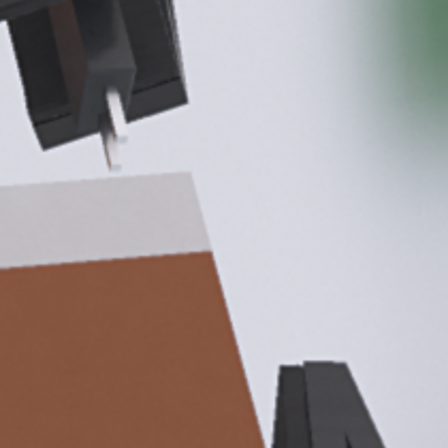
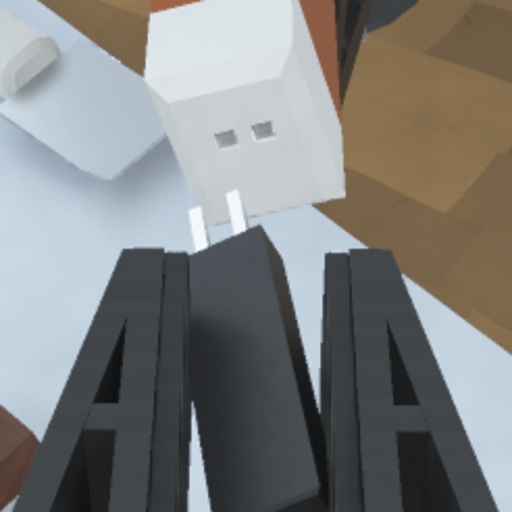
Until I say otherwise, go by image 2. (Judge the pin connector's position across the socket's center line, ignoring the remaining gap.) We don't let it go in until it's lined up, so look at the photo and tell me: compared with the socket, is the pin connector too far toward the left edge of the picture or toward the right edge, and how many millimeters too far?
Toward the left edge, 2.4 mm
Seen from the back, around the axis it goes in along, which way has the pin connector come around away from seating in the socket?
Counterclockwise
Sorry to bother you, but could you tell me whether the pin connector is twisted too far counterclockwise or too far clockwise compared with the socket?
Counterclockwise
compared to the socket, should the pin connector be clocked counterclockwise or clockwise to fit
clockwise
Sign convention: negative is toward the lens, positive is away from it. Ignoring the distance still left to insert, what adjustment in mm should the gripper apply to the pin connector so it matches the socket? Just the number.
2.7
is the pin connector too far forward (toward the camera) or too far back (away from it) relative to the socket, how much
too far forward, 2.7 mm
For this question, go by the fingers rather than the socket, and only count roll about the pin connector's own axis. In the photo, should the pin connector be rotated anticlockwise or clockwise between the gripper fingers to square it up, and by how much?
It should be rotated 24° clockwise between the fingers.
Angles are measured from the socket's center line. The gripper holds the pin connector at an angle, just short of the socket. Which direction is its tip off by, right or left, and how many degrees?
Left, 9 degrees
